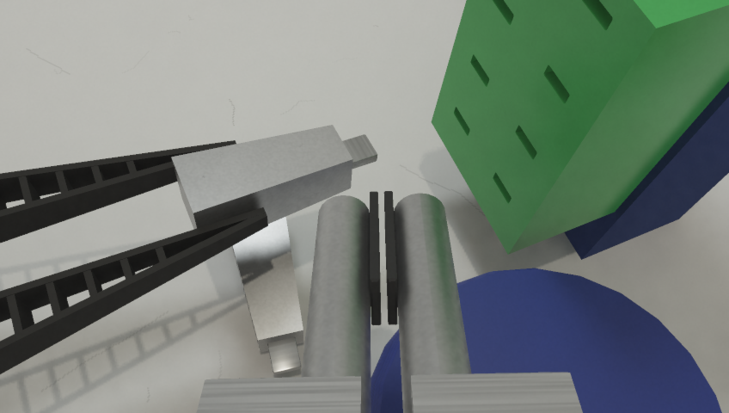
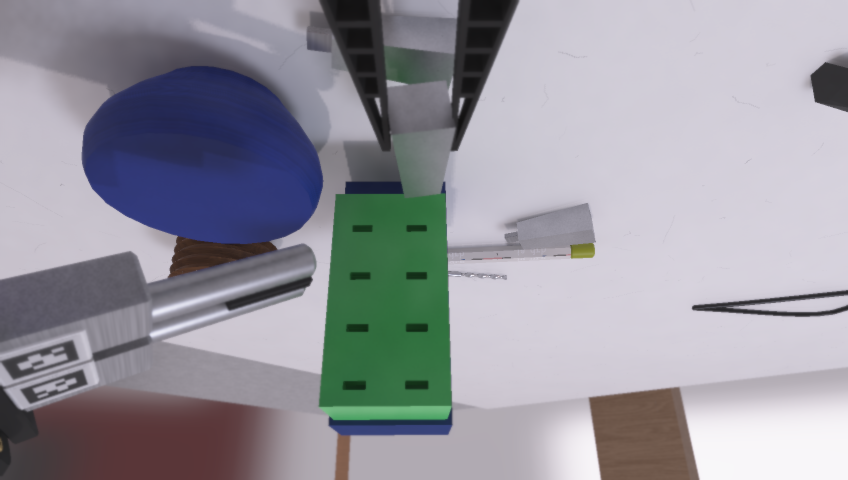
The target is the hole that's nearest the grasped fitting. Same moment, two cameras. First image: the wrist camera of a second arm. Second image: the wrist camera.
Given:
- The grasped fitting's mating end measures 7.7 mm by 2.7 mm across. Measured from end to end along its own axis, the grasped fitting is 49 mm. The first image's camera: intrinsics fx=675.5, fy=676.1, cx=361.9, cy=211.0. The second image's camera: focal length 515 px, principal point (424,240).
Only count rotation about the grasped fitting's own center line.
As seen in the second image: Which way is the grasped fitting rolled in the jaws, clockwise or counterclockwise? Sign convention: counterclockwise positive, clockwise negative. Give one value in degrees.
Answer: 8
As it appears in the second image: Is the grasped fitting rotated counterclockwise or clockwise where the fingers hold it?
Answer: counterclockwise
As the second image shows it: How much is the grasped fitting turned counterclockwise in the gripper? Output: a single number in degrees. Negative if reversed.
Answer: 8
